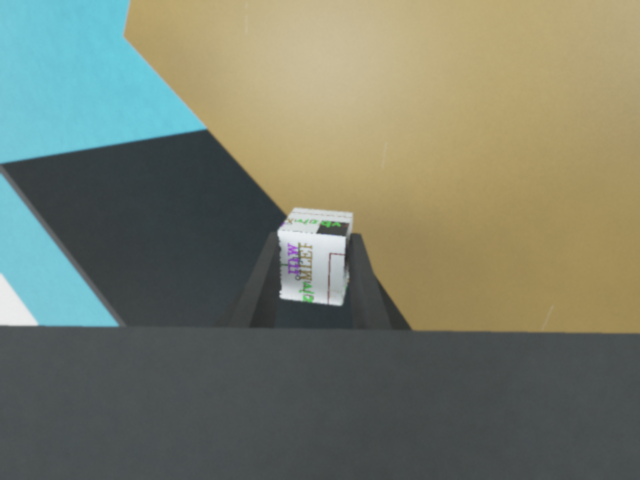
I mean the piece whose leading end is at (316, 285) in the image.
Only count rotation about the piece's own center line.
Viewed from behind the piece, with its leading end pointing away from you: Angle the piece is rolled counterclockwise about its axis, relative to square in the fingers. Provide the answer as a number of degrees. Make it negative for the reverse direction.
-10
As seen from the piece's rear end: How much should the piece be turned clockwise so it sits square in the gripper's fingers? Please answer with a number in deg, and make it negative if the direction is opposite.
-10
